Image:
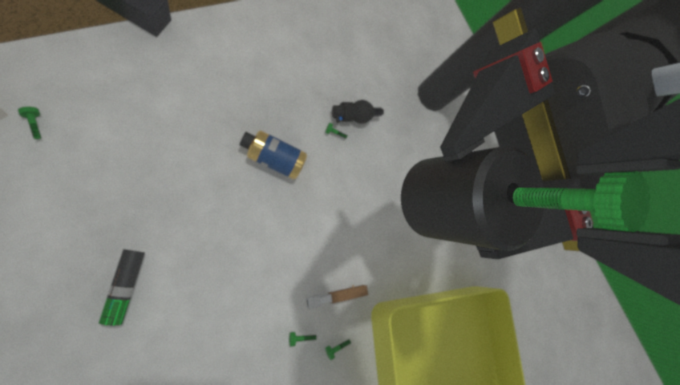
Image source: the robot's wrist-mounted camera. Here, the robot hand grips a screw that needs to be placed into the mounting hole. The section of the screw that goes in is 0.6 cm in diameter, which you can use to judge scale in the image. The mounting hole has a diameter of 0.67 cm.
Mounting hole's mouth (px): (513, 193)
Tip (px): (518, 196)
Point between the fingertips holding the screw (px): (583, 201)
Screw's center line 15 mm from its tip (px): (571, 199)
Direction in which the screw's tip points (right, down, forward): [-0.43, -0.03, 0.90]
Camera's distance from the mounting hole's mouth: 11.5 cm
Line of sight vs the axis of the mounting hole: 55 degrees
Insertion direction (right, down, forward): [-0.44, 0.01, 0.90]
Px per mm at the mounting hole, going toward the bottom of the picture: 3.1
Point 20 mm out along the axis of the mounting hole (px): (584, 192)
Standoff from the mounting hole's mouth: 2.5 mm
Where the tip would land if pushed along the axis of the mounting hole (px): (511, 196)
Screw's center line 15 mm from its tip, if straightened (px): (571, 196)

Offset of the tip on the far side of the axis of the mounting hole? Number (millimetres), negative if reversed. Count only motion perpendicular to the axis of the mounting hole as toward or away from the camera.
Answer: -1.3

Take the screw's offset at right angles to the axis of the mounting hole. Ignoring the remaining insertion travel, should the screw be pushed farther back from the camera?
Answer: Yes.
